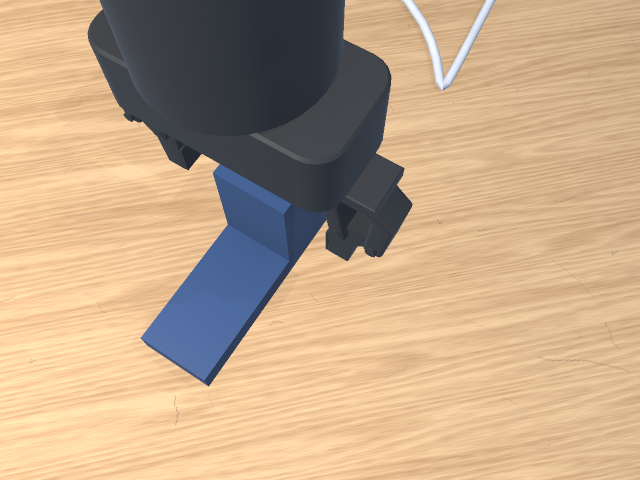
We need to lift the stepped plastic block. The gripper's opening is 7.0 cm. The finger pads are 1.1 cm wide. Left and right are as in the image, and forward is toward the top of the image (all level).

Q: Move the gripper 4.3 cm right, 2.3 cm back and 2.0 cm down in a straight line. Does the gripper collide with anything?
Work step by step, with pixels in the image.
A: Path of the gripper's tip: [262, 199] to [362, 267]
Height above the table: 4.2 cm to 2.2 cm
After 2.1 cm, a finger hits the stepped plastic block at [227, 196].
Answer: Yes
